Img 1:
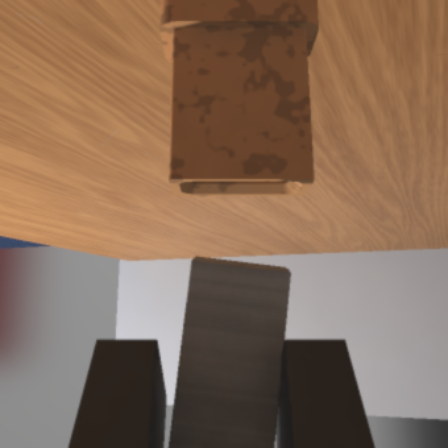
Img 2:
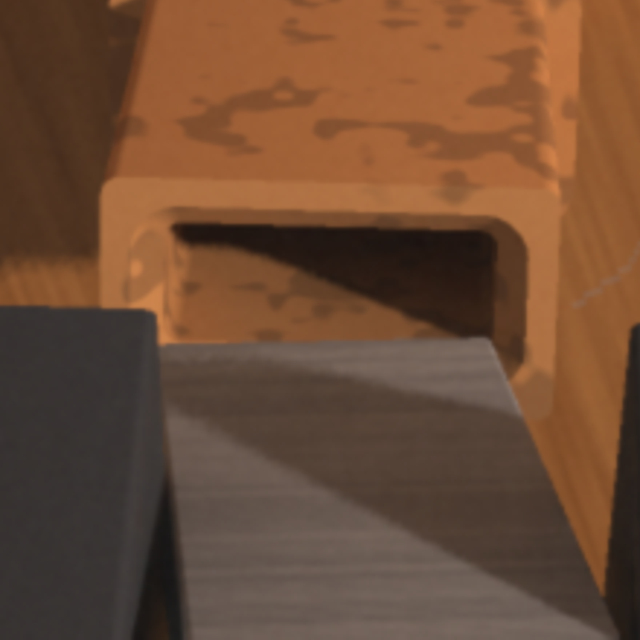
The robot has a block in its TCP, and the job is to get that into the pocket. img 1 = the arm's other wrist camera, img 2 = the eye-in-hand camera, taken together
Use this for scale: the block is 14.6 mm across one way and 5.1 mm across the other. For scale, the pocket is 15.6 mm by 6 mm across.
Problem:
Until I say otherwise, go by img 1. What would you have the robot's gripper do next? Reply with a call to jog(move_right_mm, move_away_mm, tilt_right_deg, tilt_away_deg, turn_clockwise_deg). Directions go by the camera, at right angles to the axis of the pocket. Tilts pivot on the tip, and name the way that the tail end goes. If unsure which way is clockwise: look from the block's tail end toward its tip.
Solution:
jog(0.0, -1.0, 7, -9, 0)
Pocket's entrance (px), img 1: [240, 188]
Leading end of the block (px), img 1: [240, 262]
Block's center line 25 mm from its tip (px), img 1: [221, 440]
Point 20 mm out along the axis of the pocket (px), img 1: [242, 325]
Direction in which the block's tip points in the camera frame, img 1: [0.12, -0.98, 0.16]
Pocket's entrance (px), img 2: [328, 299]
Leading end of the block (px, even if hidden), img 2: [320, 395]
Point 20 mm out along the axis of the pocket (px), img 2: [312, 525]
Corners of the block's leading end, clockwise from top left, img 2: [159, 349], [481, 342], [479, 441], [158, 448]
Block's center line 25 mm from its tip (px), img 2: [382, 630]
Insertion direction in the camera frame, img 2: [0.00, -0.21, 0.98]
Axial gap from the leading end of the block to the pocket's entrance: 11.1 mm
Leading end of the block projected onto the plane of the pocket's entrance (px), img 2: [329, 279]
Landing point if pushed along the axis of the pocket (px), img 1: [240, 189]
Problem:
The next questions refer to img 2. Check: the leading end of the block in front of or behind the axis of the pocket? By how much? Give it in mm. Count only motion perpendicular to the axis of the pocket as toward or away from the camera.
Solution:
In front, 1.0 mm
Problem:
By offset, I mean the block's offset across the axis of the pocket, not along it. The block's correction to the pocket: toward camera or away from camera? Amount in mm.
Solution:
Away from camera, 1.0 mm.
